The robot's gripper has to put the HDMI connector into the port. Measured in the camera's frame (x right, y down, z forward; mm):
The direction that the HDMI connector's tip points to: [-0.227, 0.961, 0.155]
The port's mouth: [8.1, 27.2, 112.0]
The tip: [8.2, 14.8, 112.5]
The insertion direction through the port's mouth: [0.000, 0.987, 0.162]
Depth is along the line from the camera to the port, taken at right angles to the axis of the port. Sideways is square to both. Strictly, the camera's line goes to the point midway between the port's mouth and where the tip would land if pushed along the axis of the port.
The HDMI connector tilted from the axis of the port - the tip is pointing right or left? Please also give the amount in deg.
left, 13.1°
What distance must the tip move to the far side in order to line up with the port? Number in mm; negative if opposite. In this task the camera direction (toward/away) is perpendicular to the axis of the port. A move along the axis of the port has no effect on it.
-2.5
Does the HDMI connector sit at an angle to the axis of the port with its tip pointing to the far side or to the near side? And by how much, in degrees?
near side, 1.2°
